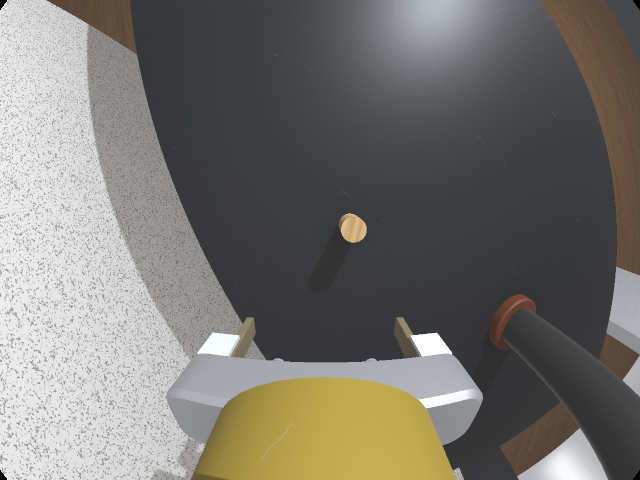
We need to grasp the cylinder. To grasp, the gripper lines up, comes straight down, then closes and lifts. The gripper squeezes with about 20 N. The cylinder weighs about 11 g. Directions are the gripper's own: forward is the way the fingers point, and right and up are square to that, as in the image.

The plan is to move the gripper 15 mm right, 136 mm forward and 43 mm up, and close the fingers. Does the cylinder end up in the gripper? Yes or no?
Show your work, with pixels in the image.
Open fingertips: (301, 222) and (376, 222)
Their height above the table: 13 mm
Way in: clear.
The fingers overlap it by 27 mm from their tips.
Width at the pads: 24 mm
Once gripped, the pads press on it head-on.
Weight: about 11 g
Center of mass: (351, 227), 4 mm horizontally from the middle of where it's gripped
The pads can hold that.
Answer: Yes
